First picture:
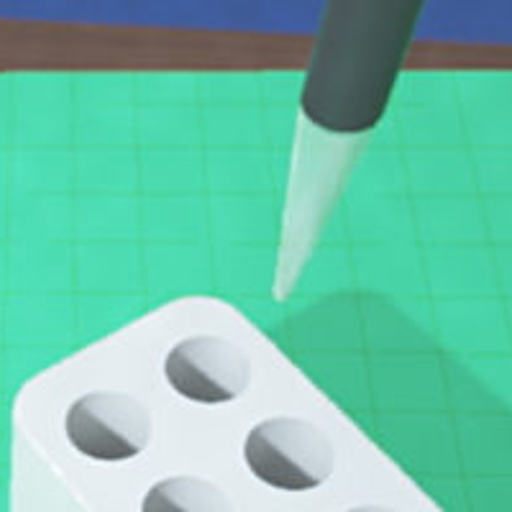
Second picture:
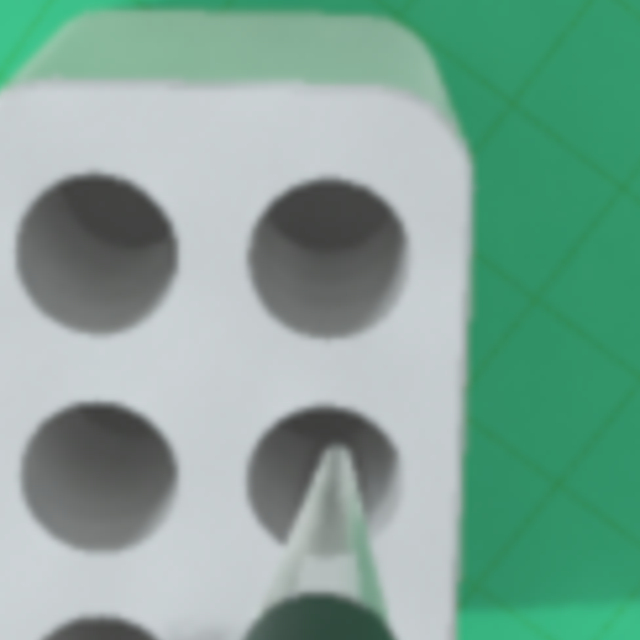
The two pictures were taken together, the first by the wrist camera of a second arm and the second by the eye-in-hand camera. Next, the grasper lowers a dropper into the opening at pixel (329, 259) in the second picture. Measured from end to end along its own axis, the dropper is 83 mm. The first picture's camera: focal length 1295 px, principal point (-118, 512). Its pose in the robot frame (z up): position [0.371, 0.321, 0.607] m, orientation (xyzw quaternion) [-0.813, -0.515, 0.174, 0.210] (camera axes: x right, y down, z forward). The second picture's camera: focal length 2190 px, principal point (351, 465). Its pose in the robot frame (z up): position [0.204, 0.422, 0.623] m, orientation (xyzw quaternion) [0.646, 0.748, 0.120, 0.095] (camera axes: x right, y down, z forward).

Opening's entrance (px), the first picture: (207, 369)
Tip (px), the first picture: (281, 295)
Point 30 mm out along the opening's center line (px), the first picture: (233, 263)
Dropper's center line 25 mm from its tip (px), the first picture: (313, 193)
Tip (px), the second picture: (337, 458)
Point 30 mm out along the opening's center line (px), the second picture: (330, 332)
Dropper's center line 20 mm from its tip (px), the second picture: (330, 542)
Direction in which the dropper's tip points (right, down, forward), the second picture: [0.02, -0.34, 0.94]
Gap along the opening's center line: 31.5 mm
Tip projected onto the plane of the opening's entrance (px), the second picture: (335, 366)
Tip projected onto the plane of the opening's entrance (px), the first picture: (248, 405)

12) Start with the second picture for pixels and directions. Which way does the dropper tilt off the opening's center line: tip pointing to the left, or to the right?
Right

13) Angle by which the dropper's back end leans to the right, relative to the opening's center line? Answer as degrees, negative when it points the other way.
-2

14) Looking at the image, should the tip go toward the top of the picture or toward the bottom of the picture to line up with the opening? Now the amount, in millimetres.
Up, 11.1 mm

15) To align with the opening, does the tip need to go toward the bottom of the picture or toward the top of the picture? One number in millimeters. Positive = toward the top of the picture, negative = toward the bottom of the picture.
11.1

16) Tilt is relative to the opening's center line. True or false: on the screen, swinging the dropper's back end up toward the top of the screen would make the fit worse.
False

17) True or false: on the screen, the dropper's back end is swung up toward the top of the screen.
False
